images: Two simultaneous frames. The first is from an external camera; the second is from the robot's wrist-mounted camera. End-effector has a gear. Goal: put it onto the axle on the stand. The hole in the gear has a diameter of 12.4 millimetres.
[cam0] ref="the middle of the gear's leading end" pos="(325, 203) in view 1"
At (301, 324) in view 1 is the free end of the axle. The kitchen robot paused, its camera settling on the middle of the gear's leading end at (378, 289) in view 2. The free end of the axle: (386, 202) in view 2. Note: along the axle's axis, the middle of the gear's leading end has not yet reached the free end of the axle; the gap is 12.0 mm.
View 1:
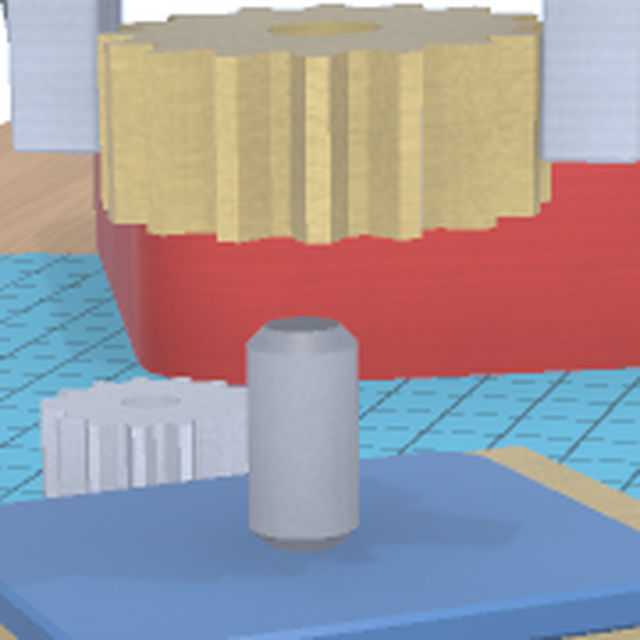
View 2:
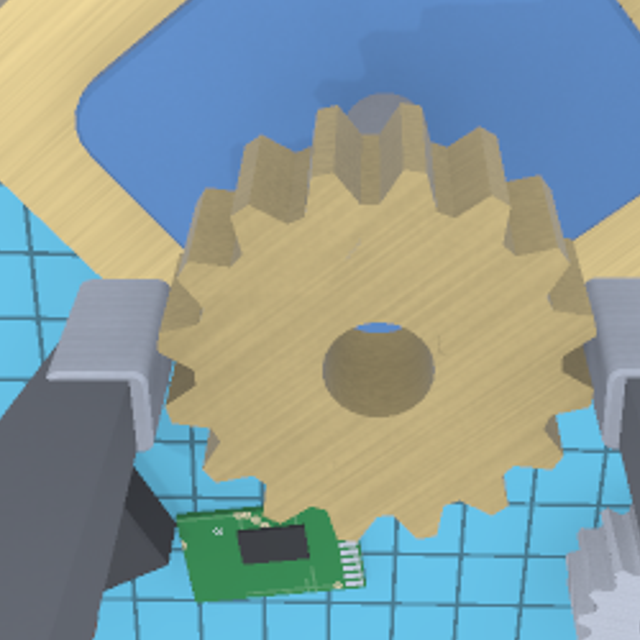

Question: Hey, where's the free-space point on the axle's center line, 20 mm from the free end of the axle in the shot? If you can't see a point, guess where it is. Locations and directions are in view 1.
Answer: (300, 136)
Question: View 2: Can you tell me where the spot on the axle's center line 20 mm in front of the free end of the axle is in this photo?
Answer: (387, 277)
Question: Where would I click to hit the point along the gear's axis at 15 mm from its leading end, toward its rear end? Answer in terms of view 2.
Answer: (378, 354)
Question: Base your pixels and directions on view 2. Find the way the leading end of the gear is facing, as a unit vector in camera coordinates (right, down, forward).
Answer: [-0.02, -0.51, 0.86]
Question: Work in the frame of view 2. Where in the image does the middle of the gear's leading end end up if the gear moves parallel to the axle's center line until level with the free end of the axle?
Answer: (378, 244)
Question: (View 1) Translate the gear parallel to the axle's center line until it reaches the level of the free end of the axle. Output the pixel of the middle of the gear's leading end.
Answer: (326, 313)
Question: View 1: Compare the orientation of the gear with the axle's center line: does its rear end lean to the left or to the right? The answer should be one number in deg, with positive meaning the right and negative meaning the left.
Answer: 0.0
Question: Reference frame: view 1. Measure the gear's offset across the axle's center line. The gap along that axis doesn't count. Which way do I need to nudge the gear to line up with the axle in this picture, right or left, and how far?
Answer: Left, 3 mm
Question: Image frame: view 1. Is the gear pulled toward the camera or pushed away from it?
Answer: pushed
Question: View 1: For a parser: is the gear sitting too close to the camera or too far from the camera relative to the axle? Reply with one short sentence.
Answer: It is too far from the camera.
